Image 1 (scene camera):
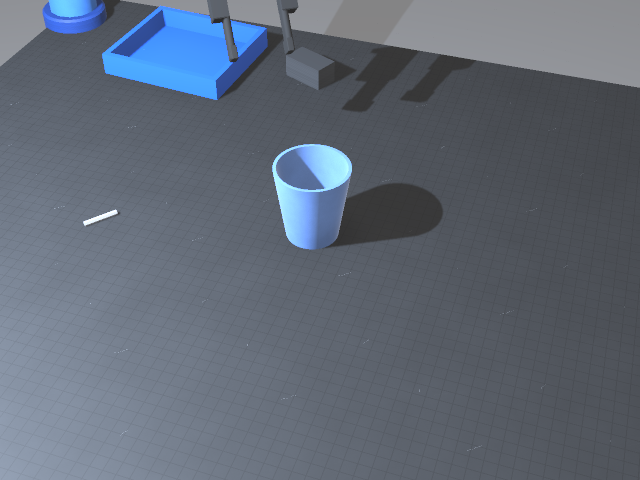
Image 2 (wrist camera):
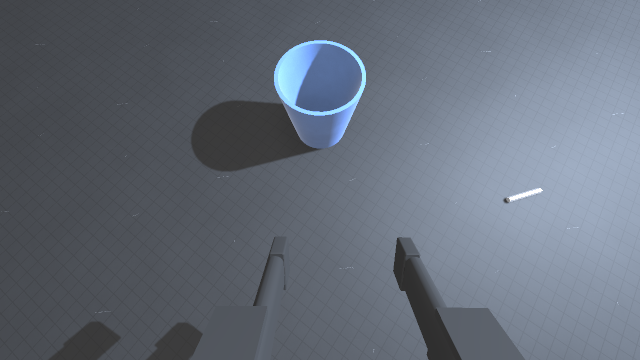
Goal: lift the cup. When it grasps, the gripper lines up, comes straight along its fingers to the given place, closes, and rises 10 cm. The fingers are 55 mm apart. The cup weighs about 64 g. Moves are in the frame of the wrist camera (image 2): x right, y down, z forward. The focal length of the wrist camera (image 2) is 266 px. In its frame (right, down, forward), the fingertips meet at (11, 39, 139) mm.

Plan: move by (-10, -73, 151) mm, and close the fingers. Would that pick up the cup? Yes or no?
No
